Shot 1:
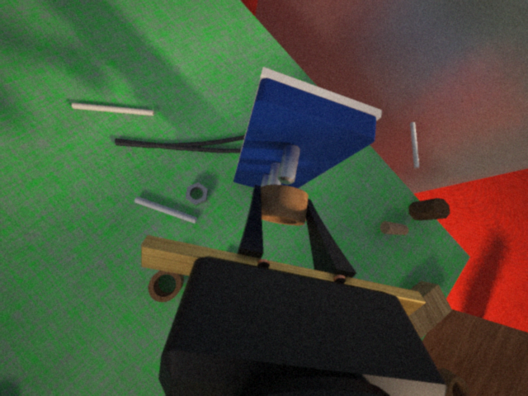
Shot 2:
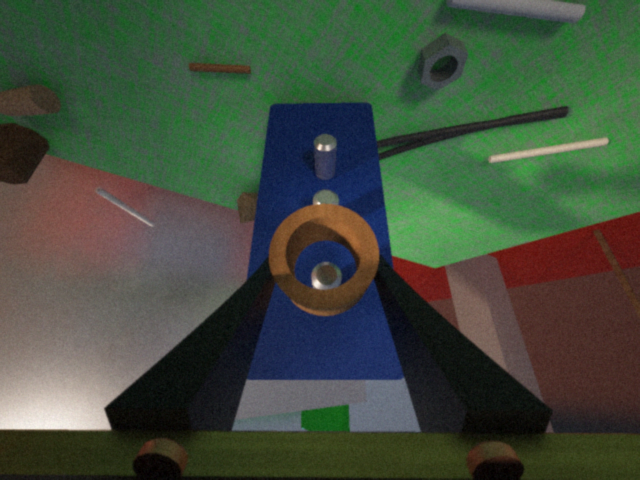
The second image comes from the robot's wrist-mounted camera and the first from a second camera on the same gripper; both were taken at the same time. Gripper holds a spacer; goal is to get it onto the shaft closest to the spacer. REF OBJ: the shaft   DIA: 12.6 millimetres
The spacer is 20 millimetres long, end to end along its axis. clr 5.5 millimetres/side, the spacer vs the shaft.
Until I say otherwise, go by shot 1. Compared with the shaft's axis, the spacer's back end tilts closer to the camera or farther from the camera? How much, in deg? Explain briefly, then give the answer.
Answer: If it were straight, the spacer would be seen about 75° from end-on
It's seen about 74° from end-on
Its back end leans 75 - 74 = 1° closer to the camera, so its leading end points farther from the camera
Answer: Closer, 1°

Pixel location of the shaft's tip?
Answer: (285, 182)

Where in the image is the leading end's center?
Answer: (283, 192)

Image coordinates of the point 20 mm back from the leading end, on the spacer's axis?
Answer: (279, 220)

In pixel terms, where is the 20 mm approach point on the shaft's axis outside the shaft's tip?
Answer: (280, 208)

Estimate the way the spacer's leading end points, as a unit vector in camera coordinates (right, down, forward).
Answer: [0.17, -0.94, 0.28]

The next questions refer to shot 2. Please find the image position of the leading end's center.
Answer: (325, 269)

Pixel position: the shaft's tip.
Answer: (326, 274)

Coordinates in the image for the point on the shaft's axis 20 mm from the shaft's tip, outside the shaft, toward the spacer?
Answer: (326, 258)

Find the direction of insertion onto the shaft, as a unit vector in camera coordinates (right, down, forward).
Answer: [0.01, 0.45, 0.90]

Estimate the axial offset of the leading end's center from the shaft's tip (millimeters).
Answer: 7.8 mm

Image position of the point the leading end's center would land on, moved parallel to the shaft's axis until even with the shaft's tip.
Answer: (325, 274)

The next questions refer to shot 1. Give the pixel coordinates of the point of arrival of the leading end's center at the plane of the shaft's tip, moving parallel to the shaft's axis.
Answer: (285, 182)
